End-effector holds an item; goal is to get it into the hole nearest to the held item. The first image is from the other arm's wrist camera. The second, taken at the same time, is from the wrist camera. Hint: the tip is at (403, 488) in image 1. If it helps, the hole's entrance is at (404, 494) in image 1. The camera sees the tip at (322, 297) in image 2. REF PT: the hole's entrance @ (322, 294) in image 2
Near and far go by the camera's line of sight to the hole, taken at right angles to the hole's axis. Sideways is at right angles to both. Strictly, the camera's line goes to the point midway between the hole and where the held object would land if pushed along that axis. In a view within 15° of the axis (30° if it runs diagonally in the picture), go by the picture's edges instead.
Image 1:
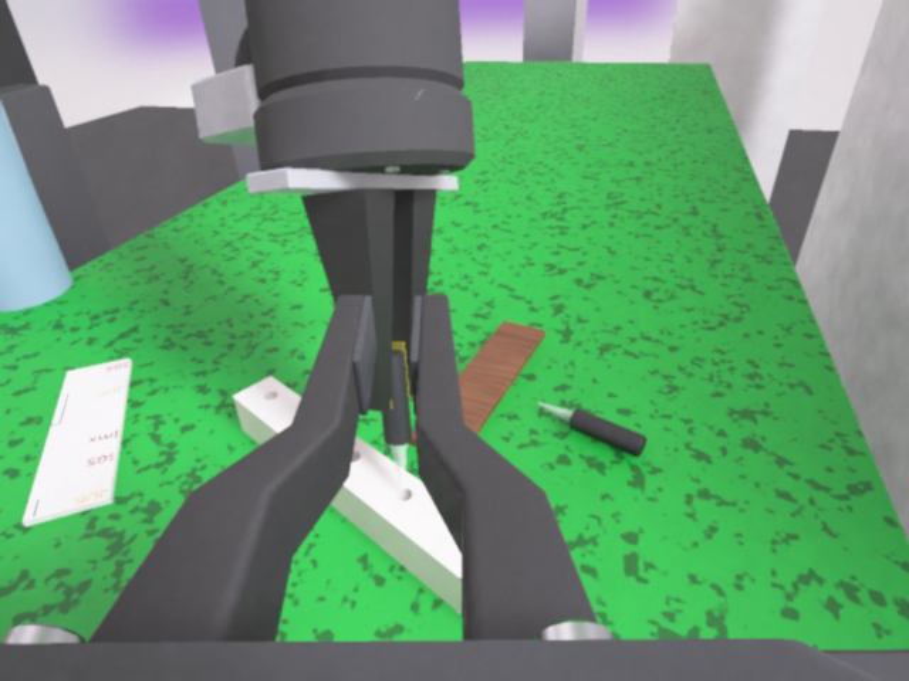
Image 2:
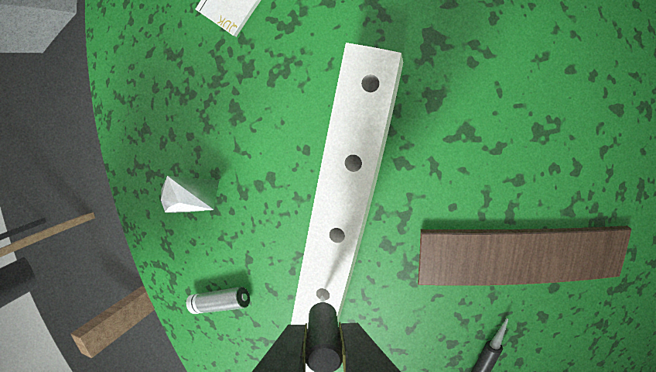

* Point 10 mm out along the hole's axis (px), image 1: (402, 477)
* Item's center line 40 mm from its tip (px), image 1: (394, 396)
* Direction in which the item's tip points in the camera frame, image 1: [0.08, 0.98, 0.20]
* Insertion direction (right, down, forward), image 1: [0.03, 0.84, 0.54]
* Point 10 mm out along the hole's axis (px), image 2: (316, 305)
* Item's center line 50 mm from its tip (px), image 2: (323, 347)
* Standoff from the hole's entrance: 3.1 mm
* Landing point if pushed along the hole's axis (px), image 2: (324, 293)
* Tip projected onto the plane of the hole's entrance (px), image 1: (403, 493)
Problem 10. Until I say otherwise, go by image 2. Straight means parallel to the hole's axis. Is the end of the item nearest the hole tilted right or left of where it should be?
left
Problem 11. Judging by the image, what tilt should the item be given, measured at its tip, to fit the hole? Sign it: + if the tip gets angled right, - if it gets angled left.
10°
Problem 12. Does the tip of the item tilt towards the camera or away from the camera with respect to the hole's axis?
Away
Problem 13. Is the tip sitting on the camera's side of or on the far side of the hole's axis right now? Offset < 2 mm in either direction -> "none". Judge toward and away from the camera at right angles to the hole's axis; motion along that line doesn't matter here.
none
